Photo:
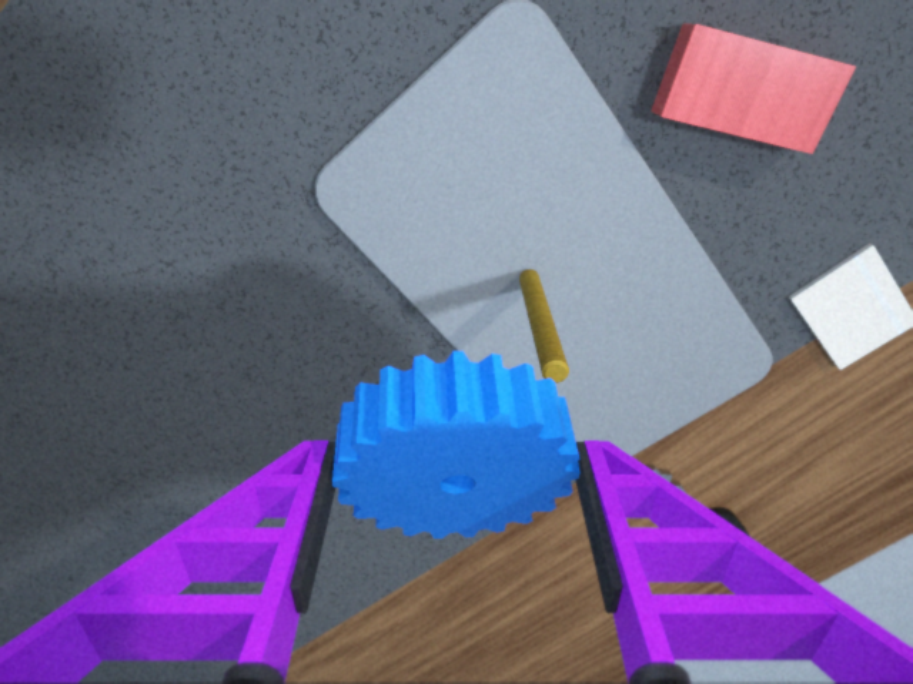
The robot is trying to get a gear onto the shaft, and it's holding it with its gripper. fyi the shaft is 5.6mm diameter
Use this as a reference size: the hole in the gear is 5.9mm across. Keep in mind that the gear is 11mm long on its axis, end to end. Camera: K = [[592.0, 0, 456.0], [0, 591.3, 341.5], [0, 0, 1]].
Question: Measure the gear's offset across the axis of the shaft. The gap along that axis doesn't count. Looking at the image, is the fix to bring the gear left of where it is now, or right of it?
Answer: The fix is to bring it right.
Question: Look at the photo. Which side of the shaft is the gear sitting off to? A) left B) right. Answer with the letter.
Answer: A
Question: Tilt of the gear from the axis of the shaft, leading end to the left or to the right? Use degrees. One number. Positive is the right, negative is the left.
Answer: 0
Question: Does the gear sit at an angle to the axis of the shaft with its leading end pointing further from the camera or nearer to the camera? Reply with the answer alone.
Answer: nearer
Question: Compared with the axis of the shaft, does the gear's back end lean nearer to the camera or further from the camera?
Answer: further
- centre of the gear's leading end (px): (453, 427)
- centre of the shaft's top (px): (556, 373)
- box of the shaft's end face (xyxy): [545, 364, 566, 382]
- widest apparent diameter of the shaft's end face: 21 px
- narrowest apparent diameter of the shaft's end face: 17 px
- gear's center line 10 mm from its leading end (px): (457, 477)
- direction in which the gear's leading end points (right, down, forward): [-0.06, -0.73, 0.68]
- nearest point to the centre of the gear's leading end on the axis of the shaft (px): (571, 427)
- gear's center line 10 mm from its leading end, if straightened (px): (453, 465)
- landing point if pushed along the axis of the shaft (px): (453, 373)
